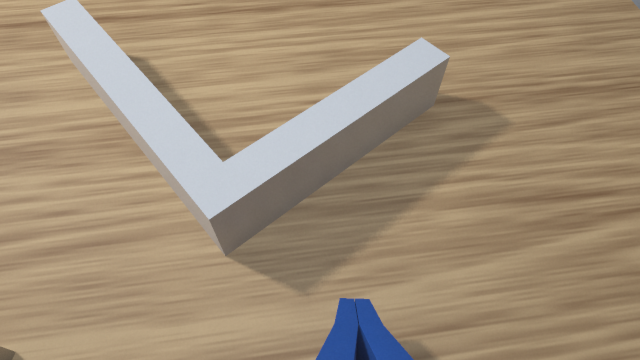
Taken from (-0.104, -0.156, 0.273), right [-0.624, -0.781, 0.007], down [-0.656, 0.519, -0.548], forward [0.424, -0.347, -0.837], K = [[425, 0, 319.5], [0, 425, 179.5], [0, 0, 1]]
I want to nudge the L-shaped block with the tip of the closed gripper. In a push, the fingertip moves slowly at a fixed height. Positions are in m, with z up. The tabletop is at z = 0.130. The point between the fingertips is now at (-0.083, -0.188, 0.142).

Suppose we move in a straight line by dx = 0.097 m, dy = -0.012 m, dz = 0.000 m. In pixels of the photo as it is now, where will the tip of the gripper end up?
(219, 111)

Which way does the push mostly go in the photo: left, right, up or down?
up

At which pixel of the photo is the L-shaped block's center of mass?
(226, 119)

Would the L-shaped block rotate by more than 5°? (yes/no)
no
